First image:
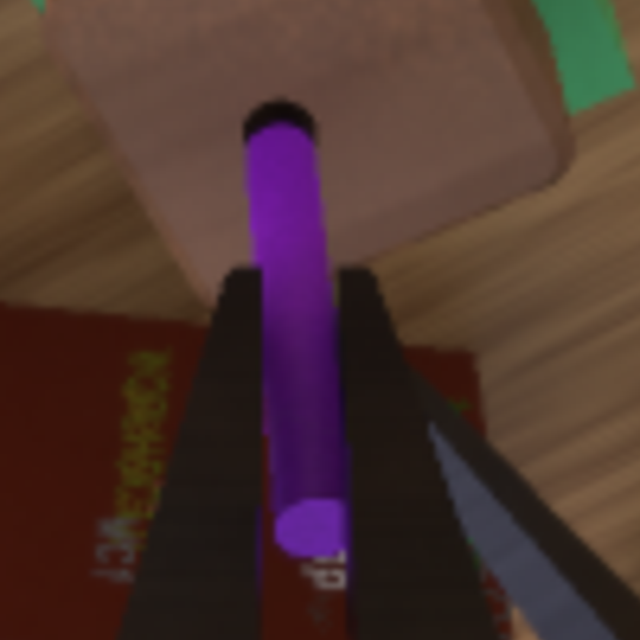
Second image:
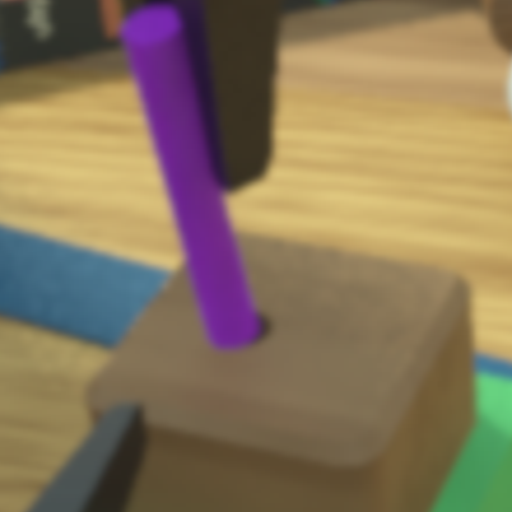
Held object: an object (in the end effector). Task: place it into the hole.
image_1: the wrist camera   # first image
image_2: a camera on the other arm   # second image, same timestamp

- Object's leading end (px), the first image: (280, 153)
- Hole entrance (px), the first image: (280, 133)
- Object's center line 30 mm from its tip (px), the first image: (314, 495)
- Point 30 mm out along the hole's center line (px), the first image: (281, 411)
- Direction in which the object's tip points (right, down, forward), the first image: [-0.07, -0.61, 0.79]
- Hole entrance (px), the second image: (244, 328)
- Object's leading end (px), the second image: (233, 330)
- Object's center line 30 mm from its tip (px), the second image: (158, 51)
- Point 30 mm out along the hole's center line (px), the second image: (202, 19)
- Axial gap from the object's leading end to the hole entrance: 0 mm
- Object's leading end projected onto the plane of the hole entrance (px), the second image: (233, 334)
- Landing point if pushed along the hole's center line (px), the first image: (280, 150)
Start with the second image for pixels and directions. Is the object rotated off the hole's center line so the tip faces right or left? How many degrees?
Right, 5 degrees
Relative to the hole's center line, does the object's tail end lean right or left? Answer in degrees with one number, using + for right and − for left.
-5
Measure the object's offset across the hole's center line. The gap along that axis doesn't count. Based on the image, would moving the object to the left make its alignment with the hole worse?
Yes
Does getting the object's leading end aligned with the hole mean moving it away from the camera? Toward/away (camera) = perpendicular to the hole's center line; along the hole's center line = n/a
Yes
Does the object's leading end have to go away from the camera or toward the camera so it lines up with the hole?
Away
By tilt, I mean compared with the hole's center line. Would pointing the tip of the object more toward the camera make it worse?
No
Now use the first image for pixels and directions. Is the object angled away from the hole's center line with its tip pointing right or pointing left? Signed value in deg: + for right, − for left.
-3
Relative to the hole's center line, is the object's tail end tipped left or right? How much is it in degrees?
Right, 3 degrees
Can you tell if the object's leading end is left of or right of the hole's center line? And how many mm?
0 mm
